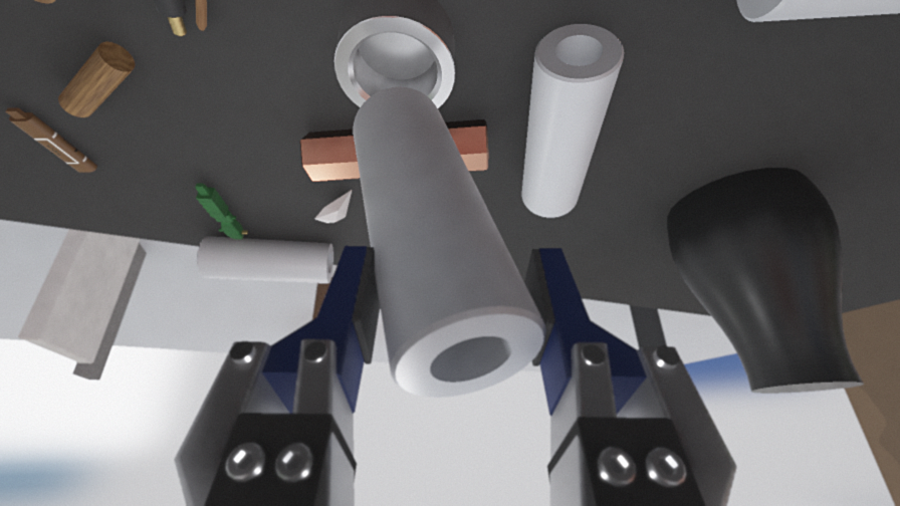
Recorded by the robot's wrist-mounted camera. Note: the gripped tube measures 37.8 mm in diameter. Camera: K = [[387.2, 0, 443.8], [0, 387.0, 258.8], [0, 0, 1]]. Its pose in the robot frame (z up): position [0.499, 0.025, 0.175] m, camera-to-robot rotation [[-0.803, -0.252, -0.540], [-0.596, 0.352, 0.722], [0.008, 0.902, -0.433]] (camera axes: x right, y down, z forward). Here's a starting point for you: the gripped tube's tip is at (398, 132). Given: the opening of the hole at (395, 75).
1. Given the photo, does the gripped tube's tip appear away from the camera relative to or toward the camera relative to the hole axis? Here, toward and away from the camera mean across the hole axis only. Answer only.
away

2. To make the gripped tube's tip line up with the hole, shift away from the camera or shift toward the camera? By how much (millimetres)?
toward, 1.2 mm

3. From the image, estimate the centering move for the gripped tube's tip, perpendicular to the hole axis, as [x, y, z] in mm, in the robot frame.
[3.1, 0.3, 0.0]

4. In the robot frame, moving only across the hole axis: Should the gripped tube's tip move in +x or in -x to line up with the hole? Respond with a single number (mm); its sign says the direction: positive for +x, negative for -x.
3.1

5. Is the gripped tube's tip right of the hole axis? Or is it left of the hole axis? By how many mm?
right, 2.9 mm

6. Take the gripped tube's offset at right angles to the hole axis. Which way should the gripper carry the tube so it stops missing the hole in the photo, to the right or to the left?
It should carry it to the left.

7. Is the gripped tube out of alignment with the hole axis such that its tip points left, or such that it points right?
left

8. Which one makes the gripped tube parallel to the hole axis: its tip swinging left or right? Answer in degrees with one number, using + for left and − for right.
-10

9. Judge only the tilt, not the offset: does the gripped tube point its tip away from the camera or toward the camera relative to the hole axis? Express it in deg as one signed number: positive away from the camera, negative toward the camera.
19

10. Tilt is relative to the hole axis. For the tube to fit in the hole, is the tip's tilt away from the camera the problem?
Yes

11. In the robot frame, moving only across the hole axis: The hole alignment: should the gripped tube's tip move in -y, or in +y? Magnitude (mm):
+y, 0.3 mm
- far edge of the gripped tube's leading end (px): (398, 170)
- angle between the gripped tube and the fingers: 14 degrees
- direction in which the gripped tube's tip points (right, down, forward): [-0.23, -0.71, 0.67]
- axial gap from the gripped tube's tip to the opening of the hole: 32.0 mm
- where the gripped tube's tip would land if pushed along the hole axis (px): (401, 79)
